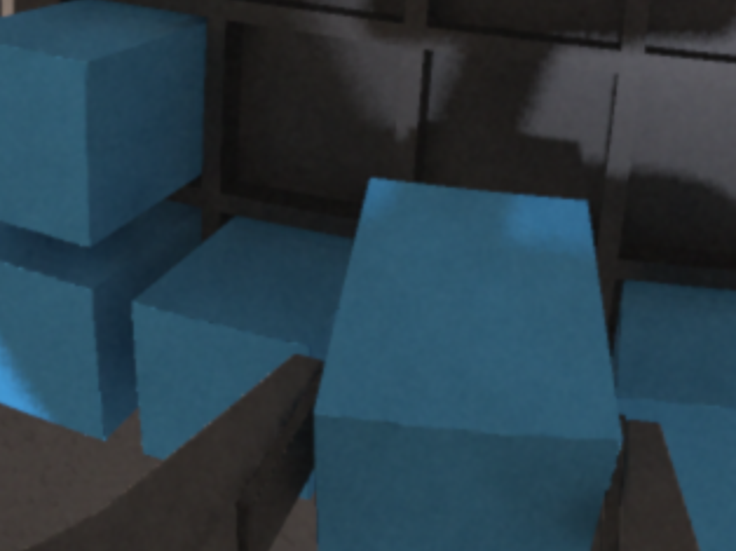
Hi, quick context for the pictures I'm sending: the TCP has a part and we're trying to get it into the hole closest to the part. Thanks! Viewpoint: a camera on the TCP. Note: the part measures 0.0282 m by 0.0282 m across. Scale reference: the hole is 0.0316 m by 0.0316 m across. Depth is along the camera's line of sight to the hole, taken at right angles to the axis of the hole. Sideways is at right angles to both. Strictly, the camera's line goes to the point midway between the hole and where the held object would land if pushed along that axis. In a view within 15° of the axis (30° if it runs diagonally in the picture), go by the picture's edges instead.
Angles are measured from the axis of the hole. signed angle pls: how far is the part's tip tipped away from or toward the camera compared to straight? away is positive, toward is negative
-8°

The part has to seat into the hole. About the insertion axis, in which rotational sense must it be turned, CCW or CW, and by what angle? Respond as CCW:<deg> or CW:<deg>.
CCW:2

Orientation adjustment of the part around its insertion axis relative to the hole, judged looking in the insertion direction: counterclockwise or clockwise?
counterclockwise

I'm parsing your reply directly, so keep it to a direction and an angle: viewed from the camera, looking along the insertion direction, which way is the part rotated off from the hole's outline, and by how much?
clockwise 2°

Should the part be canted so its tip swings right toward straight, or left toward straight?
Right

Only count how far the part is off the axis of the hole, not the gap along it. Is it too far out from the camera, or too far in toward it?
Too far out from the camera, 8.7 mm.

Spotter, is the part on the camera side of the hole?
No
